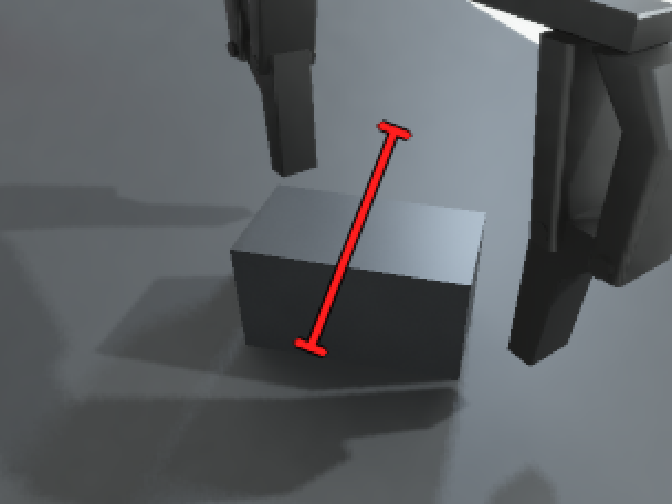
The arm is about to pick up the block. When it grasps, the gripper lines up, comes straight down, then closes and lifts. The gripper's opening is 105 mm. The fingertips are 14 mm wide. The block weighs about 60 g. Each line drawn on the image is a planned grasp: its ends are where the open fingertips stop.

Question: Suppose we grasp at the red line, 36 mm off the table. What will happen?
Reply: The fingers miss it, and close on air.
